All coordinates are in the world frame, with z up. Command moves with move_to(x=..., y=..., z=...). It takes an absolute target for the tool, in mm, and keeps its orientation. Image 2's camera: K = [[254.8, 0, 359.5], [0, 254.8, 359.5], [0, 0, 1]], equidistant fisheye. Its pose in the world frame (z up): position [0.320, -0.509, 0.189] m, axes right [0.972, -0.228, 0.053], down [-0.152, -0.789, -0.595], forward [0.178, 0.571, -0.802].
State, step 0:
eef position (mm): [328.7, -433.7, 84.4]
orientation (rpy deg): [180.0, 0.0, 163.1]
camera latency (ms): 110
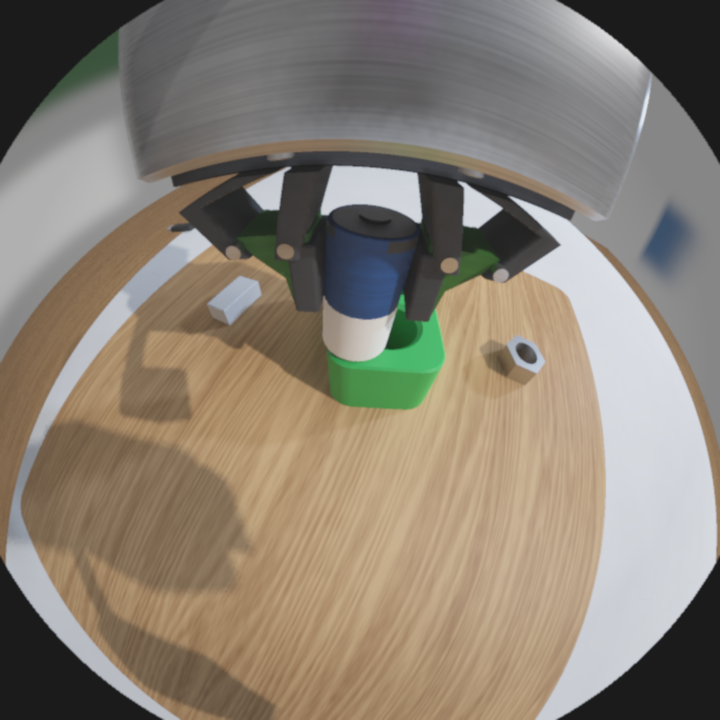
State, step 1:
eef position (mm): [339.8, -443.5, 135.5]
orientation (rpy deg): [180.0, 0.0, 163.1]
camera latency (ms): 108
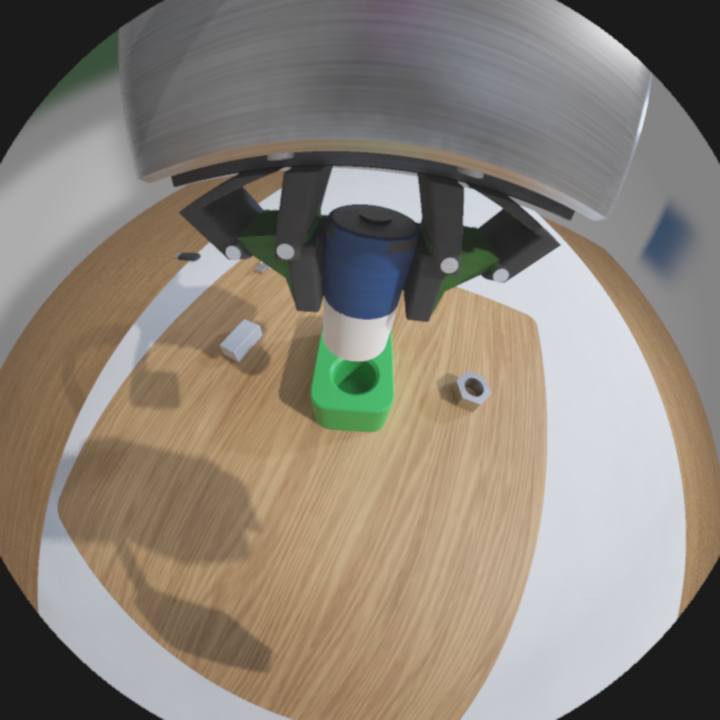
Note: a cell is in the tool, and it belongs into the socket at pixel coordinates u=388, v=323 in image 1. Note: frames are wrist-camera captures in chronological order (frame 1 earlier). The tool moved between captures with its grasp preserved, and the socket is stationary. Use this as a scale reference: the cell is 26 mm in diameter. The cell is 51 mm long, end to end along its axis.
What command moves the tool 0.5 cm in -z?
move_to(x=339.8, y=-443.5, z=130.5)
